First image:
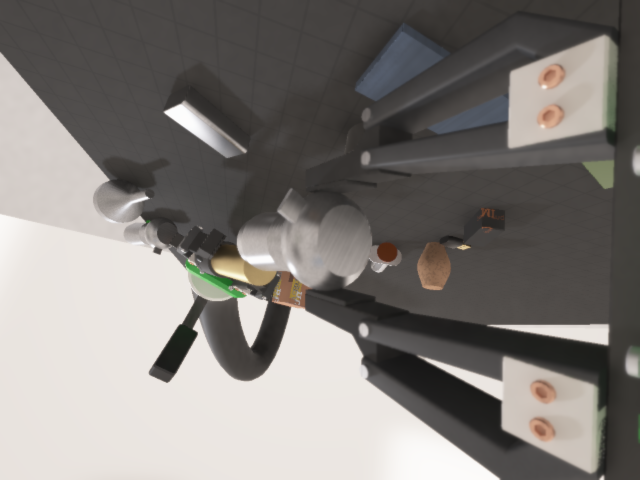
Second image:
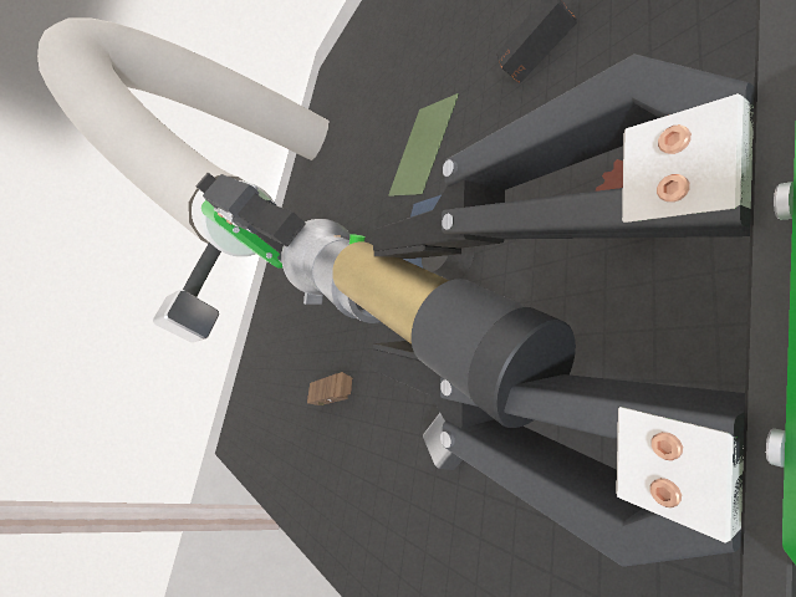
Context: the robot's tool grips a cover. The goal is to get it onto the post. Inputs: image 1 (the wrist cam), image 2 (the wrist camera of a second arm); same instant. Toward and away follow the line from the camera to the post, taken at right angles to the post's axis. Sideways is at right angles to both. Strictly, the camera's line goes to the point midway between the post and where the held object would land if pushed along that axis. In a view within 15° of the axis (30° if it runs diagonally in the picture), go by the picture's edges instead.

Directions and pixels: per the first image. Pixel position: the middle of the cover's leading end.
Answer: (259, 241)
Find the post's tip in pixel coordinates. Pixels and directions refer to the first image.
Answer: (261, 266)
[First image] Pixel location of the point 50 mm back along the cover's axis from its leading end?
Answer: (301, 241)
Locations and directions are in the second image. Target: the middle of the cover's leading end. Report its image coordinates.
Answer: (378, 291)
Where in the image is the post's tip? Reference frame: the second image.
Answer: (358, 269)
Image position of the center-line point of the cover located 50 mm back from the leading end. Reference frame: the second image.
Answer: (335, 266)
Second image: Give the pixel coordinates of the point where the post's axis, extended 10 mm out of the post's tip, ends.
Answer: (348, 263)
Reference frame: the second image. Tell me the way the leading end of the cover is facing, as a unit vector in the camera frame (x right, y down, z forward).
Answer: [0.53, 0.31, -0.79]
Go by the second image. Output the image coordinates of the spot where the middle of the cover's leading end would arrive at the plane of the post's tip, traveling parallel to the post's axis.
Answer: (379, 292)
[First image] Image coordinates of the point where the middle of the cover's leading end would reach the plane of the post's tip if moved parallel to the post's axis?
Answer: (259, 241)
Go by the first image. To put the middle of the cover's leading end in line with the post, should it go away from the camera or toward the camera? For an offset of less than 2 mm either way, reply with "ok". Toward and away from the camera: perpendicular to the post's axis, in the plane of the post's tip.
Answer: Away
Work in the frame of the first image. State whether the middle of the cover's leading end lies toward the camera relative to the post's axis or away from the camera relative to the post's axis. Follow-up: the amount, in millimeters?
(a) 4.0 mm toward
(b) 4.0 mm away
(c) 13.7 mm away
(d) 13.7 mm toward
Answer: a
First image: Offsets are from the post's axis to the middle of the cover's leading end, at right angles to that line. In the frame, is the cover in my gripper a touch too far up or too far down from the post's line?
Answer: up
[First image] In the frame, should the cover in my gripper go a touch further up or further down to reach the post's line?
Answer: down
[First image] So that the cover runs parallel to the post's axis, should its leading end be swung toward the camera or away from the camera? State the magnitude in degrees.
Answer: Toward, 1 deg
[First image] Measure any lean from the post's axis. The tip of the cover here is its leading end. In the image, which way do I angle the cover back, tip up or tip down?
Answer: Tip up
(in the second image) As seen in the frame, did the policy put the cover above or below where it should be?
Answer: Below
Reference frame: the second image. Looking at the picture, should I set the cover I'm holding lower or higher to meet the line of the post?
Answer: higher
